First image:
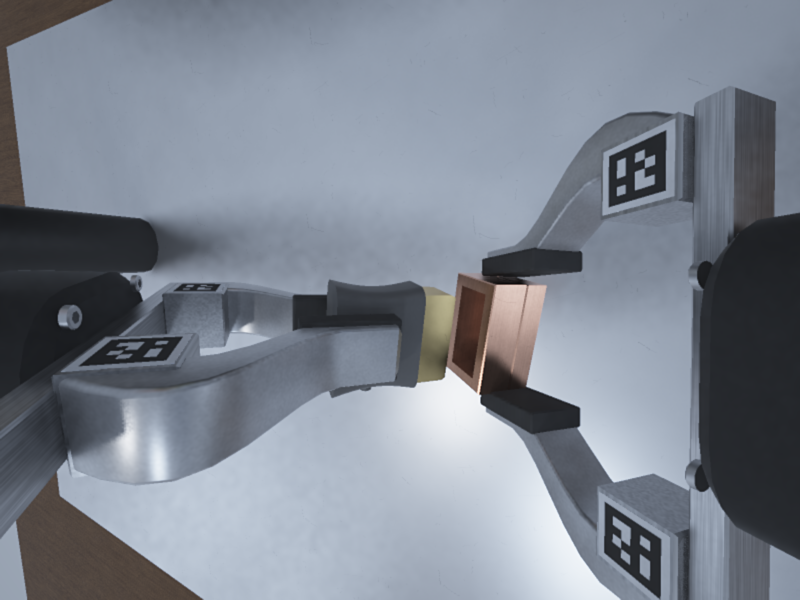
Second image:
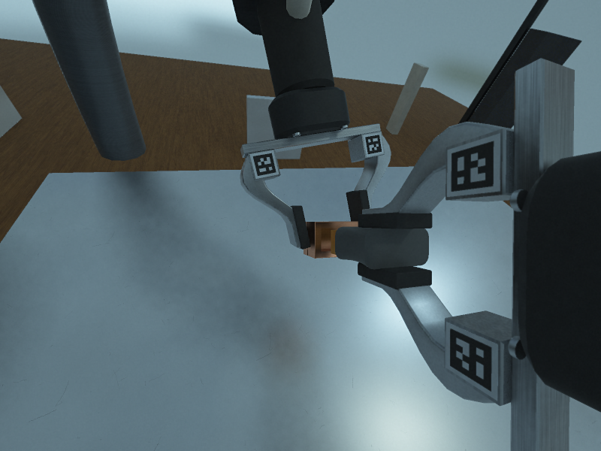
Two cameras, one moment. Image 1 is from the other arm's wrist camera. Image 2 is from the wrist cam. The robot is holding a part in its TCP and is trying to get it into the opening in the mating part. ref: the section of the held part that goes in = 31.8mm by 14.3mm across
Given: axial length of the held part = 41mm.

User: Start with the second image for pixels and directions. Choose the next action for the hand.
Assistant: It's lined up and straight, so push it straight in.
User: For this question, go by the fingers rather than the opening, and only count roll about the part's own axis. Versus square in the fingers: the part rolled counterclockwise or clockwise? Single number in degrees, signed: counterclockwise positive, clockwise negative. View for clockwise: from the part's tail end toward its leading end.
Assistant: 0
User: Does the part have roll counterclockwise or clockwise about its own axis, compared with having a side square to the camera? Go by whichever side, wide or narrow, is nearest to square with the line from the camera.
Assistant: Counterclockwise
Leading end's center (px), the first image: (441, 332)
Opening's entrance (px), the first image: (467, 331)
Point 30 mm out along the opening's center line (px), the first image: (395, 334)
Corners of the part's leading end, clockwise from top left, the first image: (437, 289), (455, 297), (445, 377), (428, 361)
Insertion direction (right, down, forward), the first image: [0.93, -0.01, 0.38]
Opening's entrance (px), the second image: (343, 239)
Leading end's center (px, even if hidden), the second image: (352, 240)
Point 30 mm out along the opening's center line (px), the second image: (369, 243)
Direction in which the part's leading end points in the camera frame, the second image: [-0.32, -0.02, 0.95]
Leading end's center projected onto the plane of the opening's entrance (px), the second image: (343, 239)
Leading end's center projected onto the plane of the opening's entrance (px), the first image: (467, 330)
